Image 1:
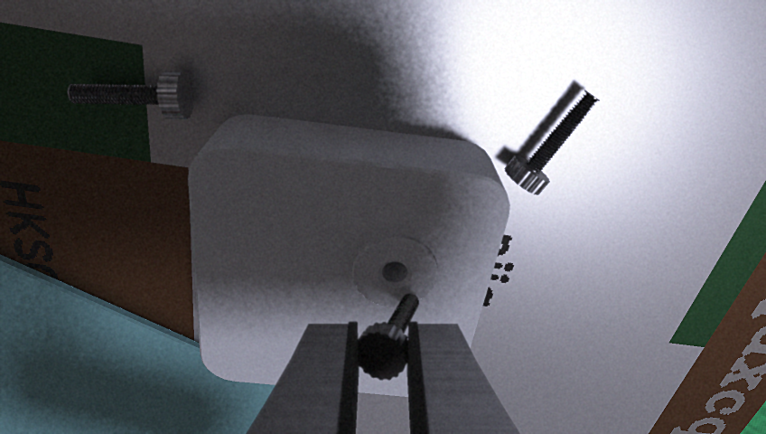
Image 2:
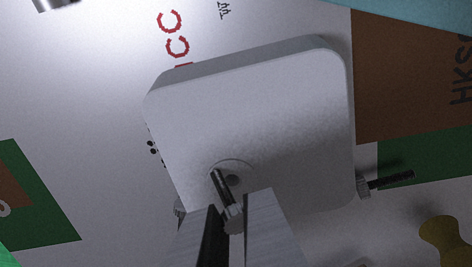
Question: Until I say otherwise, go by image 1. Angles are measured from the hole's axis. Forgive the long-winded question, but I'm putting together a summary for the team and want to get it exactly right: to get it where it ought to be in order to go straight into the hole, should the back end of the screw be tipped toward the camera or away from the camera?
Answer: Away
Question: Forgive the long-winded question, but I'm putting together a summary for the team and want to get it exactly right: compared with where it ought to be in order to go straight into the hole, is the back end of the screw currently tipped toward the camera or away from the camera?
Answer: Toward
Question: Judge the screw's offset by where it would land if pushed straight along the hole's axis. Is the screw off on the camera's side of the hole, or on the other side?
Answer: the other side
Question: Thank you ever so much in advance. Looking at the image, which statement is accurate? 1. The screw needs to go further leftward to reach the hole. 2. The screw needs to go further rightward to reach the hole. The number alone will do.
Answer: 1
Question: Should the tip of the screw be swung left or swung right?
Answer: It should be swung left.
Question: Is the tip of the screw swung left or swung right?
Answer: It's swung right.
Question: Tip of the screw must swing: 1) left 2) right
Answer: 1
